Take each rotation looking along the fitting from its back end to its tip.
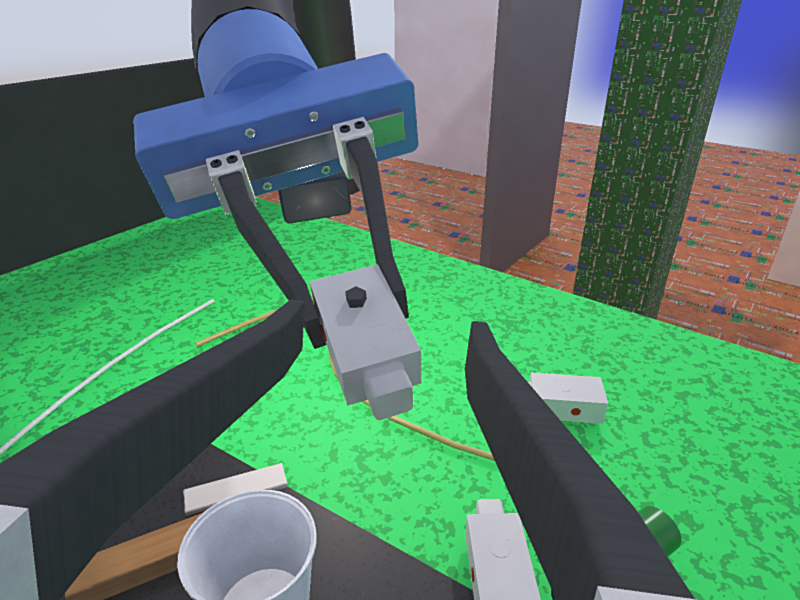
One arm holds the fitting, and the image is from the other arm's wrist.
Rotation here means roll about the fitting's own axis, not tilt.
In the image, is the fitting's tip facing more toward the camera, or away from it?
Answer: toward
